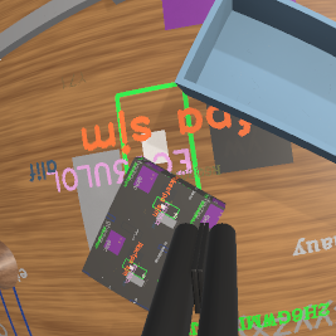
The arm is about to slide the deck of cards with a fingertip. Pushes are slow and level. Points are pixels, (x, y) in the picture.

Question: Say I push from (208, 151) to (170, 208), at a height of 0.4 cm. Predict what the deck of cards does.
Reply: It slides along with almost no turn.
